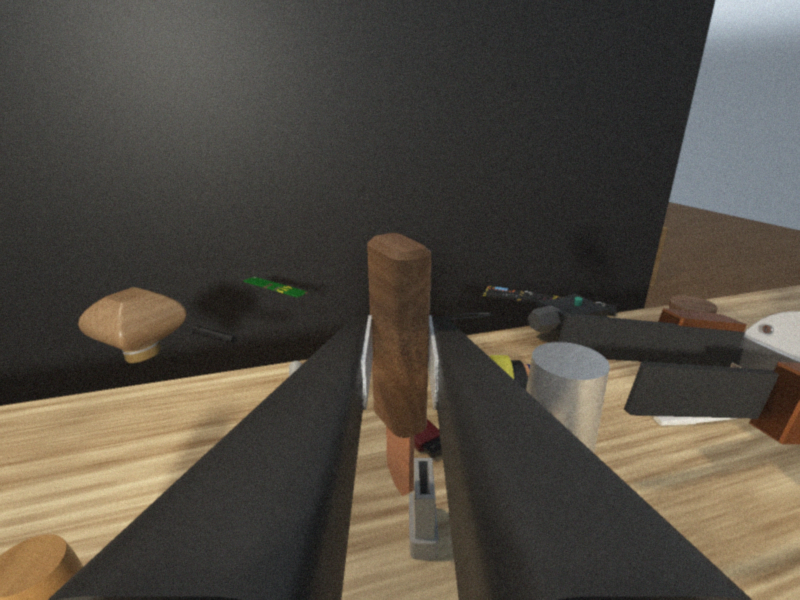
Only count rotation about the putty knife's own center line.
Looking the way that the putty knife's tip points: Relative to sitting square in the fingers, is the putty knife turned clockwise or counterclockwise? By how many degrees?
counterclockwise, 32°
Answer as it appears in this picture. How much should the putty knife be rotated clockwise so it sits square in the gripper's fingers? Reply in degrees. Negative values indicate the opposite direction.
32
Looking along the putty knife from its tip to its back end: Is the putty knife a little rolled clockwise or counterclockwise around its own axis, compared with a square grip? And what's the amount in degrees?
clockwise, 32°
